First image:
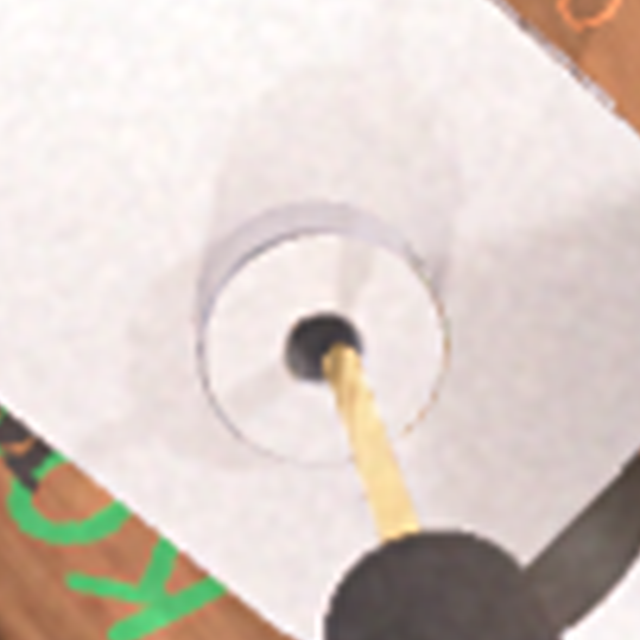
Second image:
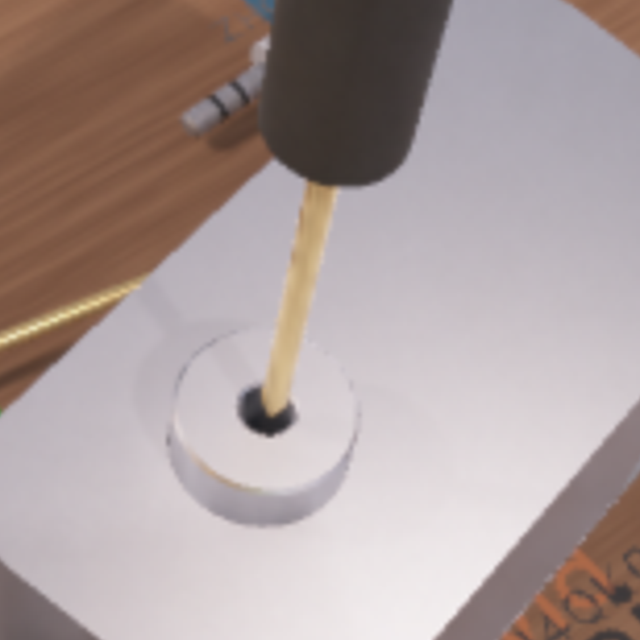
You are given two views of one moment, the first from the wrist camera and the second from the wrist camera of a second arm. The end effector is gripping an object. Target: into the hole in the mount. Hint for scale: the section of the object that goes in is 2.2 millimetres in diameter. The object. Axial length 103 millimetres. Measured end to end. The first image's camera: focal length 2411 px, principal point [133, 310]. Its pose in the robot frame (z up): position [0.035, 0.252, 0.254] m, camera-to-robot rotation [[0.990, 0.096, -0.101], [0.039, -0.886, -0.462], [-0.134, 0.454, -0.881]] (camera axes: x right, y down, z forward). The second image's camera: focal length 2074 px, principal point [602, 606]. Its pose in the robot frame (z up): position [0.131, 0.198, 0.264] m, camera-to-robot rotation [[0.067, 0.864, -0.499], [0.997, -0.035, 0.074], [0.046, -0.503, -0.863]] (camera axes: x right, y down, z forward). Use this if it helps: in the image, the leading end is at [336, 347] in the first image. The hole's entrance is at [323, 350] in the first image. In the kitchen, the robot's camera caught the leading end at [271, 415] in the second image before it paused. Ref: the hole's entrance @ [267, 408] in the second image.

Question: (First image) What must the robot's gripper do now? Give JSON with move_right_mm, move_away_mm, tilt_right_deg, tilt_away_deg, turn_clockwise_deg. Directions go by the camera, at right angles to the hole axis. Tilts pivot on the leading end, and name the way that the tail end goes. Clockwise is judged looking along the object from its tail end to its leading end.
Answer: {"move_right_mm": -0.7, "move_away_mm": 0.0, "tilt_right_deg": 0, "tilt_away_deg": 0, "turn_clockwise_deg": 0}
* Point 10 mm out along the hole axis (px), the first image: [342, 405]
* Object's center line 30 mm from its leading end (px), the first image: [402, 539]
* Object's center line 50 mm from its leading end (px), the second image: [357, 30]
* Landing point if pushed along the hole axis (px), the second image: [270, 416]
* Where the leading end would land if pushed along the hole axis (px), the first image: [335, 347]
